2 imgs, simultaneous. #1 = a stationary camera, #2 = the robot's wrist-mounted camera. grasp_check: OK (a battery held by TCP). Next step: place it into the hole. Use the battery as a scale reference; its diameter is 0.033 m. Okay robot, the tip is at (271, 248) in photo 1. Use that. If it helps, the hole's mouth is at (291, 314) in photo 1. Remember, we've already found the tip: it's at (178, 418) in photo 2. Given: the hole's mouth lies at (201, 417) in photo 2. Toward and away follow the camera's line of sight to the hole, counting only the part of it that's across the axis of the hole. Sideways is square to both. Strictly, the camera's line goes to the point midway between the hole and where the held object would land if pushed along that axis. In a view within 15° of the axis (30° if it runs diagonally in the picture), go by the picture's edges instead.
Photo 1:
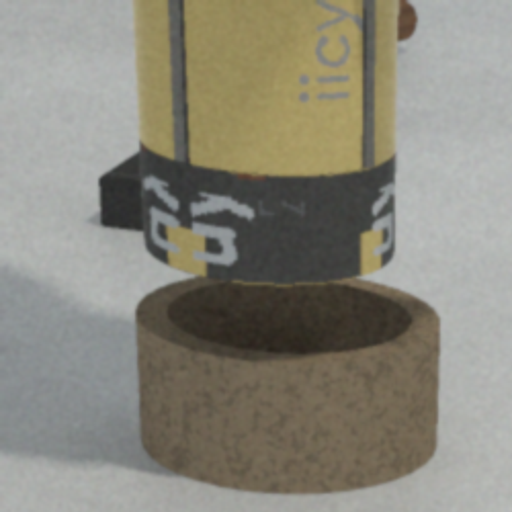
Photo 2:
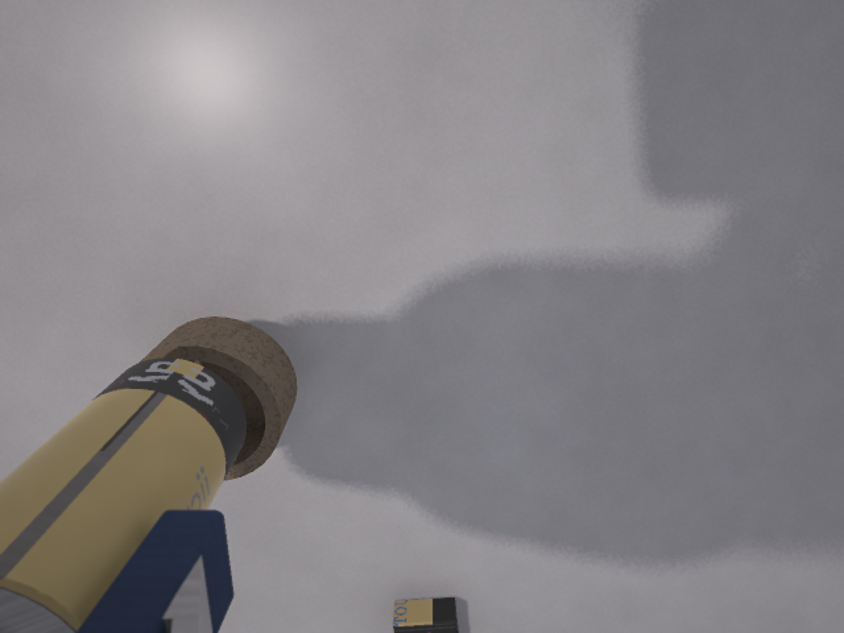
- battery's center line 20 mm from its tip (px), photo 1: (269, 102)
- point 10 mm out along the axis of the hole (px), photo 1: (290, 246)
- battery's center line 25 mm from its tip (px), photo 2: (123, 487)
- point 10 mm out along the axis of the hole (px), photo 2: (185, 439)
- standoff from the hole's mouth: 11.5 mm
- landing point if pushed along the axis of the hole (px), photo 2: (197, 394)
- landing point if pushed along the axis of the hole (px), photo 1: (272, 328)
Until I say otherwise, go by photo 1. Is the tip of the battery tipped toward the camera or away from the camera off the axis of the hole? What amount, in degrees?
0.9 degrees away
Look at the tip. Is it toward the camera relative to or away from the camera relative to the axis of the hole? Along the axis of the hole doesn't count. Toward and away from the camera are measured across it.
toward
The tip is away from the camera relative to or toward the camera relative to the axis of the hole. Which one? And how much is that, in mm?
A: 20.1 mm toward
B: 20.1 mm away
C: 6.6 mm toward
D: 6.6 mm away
C
